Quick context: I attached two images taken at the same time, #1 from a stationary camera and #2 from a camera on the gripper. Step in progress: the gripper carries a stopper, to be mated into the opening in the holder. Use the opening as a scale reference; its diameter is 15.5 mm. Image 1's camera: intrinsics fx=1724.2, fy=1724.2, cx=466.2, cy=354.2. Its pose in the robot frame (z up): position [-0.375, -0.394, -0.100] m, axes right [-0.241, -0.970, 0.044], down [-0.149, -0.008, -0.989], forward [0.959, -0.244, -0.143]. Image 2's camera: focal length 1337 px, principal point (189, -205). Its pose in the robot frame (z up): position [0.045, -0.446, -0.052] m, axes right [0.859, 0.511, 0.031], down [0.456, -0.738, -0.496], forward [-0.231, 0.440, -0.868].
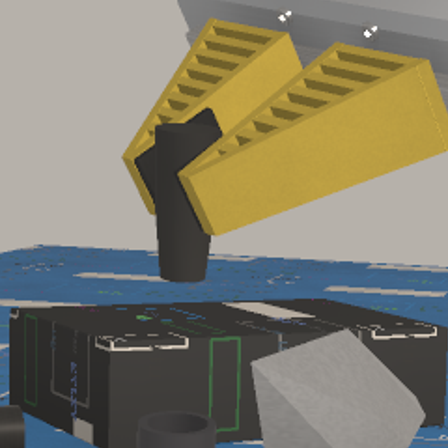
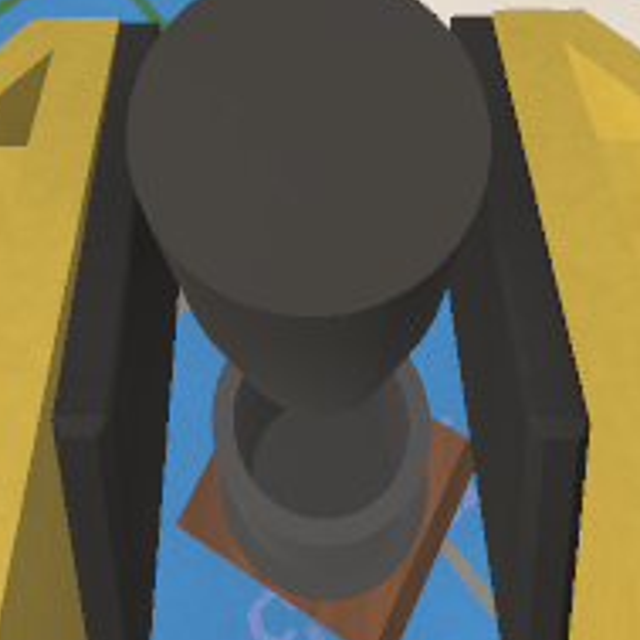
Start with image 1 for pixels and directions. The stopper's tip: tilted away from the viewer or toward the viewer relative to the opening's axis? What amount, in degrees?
0 degrees
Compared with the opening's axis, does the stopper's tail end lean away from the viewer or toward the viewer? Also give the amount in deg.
0 degrees
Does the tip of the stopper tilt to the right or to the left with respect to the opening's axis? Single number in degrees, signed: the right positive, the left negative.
0
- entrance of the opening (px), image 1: (177, 422)
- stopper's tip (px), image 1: (182, 277)
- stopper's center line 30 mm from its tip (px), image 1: (186, 155)
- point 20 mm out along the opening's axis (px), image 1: (179, 346)
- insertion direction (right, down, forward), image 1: [-0.08, 0.96, 0.27]
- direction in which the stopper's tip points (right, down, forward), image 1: [-0.08, 0.96, 0.27]
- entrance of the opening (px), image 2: (320, 419)
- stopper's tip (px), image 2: (315, 323)
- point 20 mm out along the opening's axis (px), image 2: (319, 375)
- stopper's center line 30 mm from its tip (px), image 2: (308, 176)
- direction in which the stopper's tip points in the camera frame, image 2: [0.09, 0.55, 0.83]
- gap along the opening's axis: 37.4 mm
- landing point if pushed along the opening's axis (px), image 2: (319, 421)
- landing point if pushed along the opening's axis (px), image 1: (177, 423)
